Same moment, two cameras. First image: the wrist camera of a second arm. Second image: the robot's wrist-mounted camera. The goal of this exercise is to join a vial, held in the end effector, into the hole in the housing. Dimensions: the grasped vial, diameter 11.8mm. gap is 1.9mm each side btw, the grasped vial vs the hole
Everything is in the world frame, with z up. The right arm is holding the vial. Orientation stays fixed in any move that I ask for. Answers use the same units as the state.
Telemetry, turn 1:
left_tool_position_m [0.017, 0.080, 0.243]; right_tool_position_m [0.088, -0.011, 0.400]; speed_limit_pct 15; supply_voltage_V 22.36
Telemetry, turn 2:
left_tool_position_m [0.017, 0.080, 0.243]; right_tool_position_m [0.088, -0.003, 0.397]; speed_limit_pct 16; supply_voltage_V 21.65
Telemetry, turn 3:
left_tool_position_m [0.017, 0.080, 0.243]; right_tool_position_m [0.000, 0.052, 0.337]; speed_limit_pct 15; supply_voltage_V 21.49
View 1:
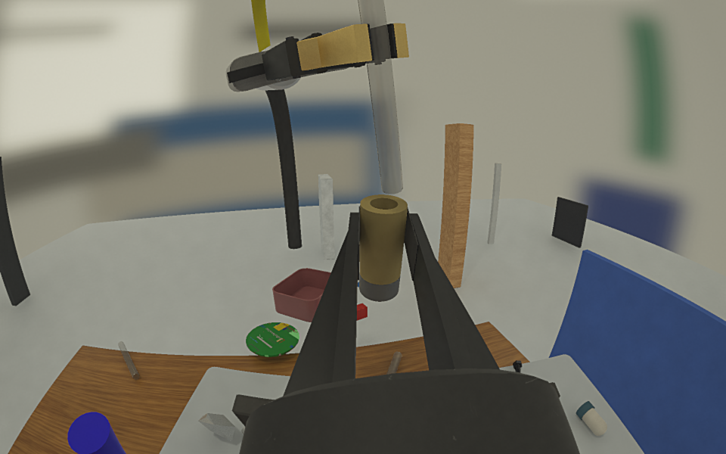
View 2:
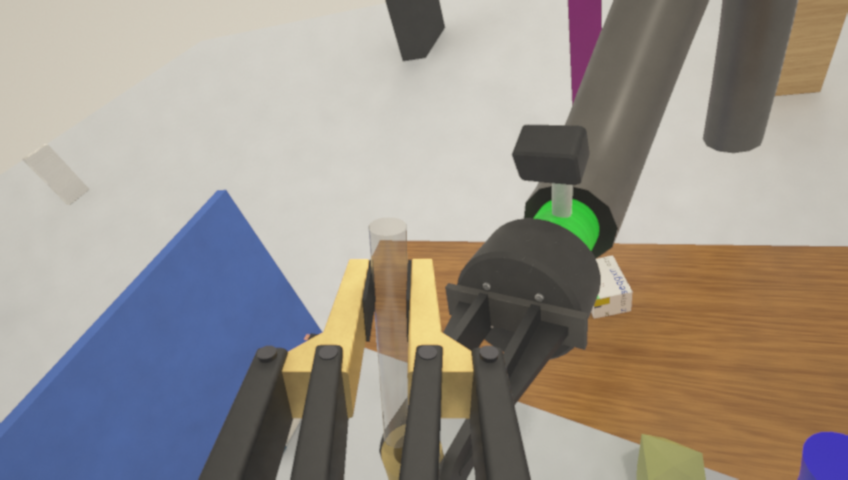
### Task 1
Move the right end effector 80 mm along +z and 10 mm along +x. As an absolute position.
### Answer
[0.010, 0.052, 0.417]

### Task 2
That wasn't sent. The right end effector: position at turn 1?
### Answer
[0.088, -0.011, 0.400]
